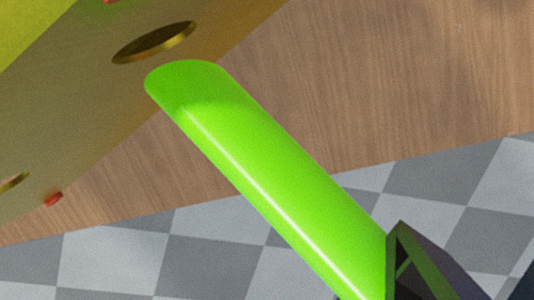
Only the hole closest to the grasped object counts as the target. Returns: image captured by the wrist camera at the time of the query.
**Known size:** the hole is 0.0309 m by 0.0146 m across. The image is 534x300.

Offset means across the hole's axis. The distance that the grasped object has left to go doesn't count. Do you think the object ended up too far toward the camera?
Yes
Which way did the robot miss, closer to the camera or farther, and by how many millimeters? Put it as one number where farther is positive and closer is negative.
-2 mm
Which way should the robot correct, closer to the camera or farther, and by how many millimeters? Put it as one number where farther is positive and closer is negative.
+2 mm
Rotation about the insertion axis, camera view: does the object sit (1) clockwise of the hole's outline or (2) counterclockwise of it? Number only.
1
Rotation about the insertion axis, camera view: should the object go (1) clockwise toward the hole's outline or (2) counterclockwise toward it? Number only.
2
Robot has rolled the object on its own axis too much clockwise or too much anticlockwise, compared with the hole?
clockwise
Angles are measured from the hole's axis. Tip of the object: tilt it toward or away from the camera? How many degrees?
Toward, 20.4°
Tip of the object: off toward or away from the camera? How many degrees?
Away, 20.4°
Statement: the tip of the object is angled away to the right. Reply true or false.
false
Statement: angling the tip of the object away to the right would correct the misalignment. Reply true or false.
true
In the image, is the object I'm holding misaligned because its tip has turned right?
No
